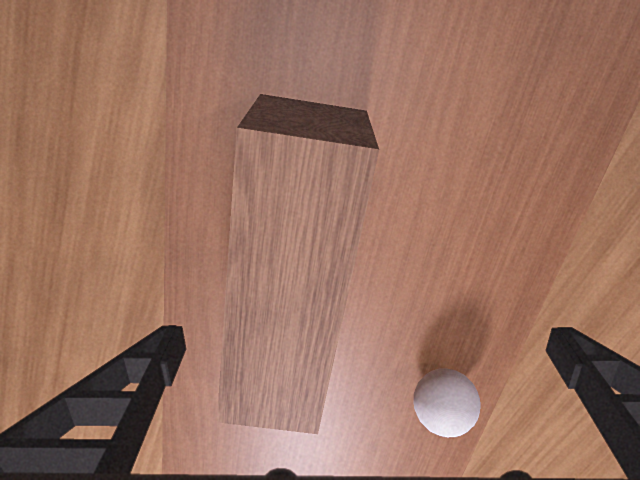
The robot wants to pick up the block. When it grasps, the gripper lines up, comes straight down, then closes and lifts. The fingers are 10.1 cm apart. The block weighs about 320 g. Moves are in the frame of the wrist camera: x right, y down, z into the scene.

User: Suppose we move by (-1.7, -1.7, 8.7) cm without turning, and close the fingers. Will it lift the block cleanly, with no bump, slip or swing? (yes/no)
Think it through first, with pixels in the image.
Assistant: Open fingertips: (202, 261) and (420, 262)
Their height above the table: 4.6 cm
Way in: clear.
The fingers overlap it by 1.9 cm from their tips.
Width at the pads: 5.4 cm
Once gripped, the pads press on it about 10° from head-on.
Weight: about 320 g
Center of mass: (290, 269), 1.3 cm horizontally from the middle of where it's gripped
The pads can hold that.
Answer: yes
